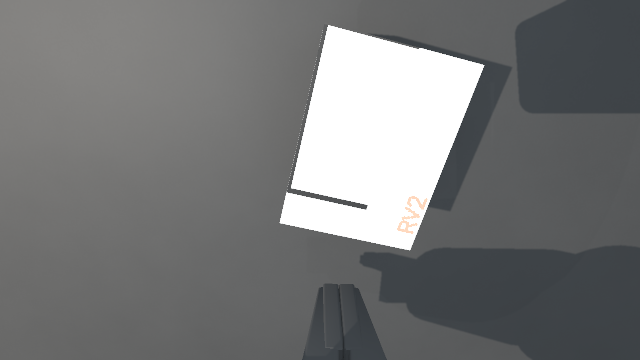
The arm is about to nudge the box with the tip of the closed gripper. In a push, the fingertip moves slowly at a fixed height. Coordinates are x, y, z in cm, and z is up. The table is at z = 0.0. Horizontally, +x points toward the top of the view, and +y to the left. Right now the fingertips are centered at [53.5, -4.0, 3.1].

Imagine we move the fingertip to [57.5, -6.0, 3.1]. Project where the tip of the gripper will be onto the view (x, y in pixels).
[395, 203]

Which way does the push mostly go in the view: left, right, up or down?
up

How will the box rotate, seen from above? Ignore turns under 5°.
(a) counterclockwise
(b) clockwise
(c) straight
a

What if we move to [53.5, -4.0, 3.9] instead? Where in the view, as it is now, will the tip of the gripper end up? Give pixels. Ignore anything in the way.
[339, 304]

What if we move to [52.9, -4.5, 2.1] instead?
[348, 285]

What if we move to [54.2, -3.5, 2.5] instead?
[326, 267]

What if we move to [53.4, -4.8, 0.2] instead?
[352, 251]

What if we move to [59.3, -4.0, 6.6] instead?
[350, 198]
